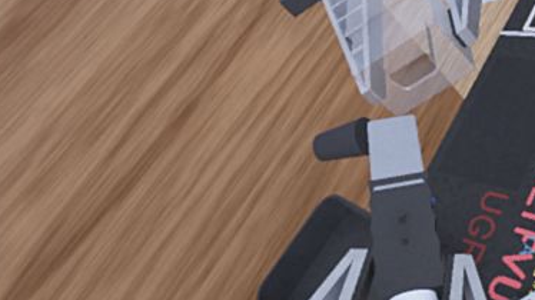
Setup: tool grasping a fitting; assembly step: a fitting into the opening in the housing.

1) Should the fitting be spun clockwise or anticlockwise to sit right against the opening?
anticlockwise
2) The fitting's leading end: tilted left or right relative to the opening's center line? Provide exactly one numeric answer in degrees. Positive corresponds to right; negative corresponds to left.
-2.3
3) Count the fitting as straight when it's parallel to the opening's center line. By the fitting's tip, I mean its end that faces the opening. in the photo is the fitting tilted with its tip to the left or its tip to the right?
left
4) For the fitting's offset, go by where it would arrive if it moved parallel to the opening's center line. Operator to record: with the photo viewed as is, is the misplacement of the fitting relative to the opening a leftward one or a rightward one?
Leftward
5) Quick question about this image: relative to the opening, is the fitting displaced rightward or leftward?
It's displaced leftward.
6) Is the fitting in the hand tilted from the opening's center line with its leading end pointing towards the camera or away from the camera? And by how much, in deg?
3.3° towards
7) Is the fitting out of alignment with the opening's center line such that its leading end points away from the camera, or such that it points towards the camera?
towards
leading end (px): (392, 124)
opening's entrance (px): (414, 72)
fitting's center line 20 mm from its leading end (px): (399, 183)
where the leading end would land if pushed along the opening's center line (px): (389, 79)
